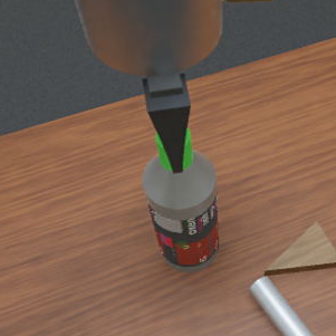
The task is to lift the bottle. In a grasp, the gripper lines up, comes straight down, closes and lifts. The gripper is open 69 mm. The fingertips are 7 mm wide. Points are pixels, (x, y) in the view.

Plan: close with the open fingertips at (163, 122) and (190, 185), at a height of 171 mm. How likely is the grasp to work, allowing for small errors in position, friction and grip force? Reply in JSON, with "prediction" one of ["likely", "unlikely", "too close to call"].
{"prediction": "likely"}
